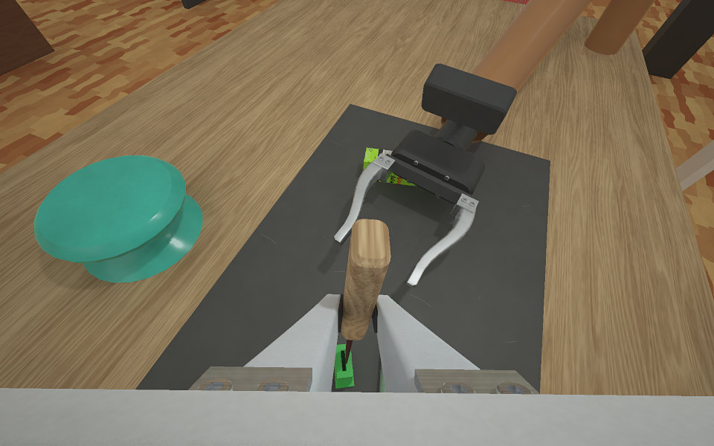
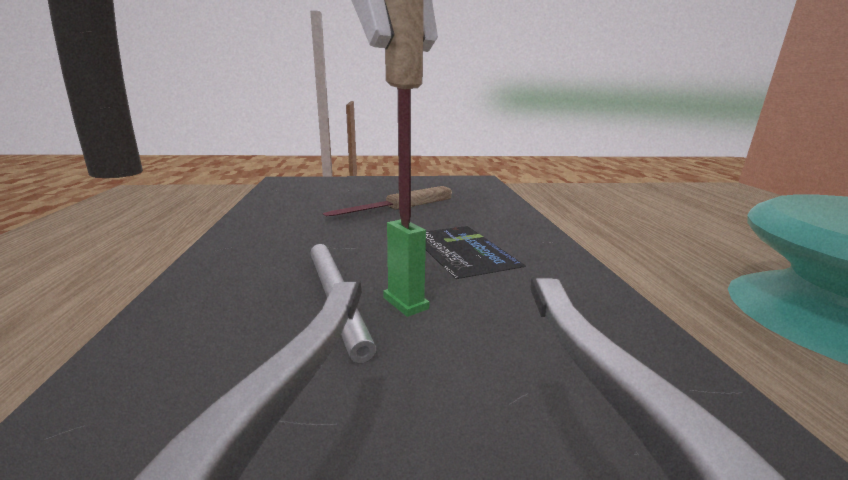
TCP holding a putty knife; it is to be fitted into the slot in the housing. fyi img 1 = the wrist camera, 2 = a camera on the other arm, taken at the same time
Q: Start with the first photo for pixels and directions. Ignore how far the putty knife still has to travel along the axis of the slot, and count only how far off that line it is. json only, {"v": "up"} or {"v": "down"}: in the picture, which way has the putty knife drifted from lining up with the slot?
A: {"v": "up"}
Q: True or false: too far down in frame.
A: False
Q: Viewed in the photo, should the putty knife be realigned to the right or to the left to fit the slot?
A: Left
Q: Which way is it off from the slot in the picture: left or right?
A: Right
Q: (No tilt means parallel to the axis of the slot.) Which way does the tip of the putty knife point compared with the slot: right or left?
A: Left
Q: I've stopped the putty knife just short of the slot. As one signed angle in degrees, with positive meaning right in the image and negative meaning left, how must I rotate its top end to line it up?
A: -2.8°
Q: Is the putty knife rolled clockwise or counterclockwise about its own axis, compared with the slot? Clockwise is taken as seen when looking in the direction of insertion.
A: Clockwise
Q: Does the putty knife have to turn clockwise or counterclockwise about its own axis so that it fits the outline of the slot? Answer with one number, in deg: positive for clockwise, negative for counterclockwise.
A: -7.1
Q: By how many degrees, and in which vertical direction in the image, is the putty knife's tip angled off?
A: 4.5° down
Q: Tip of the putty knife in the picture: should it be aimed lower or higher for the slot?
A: higher
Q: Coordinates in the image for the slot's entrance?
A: (343, 360)
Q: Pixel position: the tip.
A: (345, 357)
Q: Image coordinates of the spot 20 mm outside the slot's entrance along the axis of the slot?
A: (343, 354)
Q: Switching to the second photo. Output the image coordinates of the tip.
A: (405, 226)
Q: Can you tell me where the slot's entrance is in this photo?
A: (406, 226)
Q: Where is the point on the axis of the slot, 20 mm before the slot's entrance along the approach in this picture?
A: (406, 188)
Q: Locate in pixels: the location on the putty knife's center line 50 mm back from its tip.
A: (404, 128)
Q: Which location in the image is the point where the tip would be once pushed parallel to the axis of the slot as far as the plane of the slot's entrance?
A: (405, 227)
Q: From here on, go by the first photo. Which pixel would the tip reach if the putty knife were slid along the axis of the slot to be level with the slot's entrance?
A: (345, 357)
